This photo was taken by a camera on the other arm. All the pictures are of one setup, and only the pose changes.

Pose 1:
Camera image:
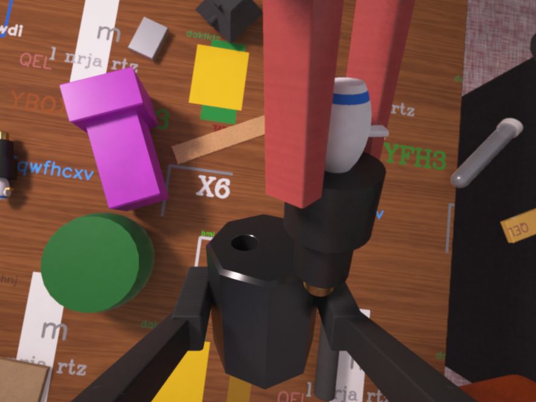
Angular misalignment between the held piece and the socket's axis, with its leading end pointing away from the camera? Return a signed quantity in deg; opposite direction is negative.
+5
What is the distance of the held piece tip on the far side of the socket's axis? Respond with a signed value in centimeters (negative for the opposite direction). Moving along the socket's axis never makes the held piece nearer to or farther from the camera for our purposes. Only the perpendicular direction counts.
-2.1
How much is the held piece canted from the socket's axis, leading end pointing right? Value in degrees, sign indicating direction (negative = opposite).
+1
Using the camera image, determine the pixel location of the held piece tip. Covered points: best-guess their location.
(318, 285)
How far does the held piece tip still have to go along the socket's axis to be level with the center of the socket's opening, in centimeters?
0.2 cm

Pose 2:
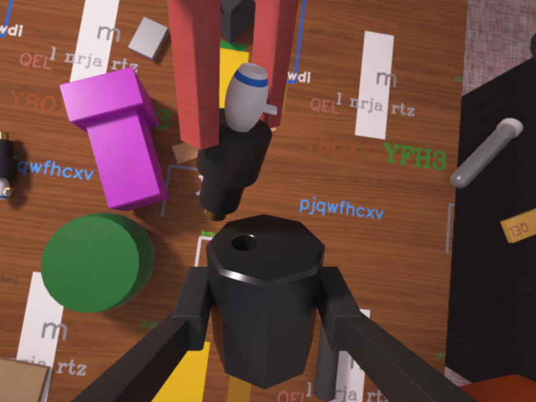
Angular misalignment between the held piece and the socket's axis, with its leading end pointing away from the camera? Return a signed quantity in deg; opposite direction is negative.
+14
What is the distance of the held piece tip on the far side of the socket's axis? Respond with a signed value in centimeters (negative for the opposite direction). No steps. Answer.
+1.2
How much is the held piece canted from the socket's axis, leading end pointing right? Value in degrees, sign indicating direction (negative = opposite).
-14
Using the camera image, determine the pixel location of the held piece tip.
(215, 213)
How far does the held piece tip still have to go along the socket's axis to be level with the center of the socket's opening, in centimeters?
0.5 cm

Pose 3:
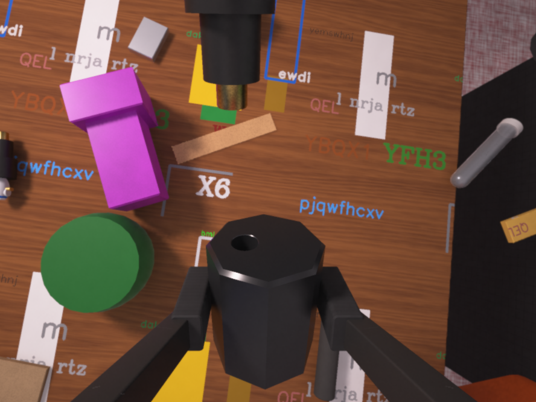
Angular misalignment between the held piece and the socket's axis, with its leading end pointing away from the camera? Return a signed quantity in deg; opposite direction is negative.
+3
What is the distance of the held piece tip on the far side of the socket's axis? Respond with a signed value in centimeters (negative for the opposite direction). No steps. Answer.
-0.3
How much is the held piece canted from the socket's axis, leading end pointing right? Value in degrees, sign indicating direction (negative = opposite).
-1
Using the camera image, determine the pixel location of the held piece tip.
(232, 106)
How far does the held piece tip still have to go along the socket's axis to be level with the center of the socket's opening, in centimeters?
4.7 cm
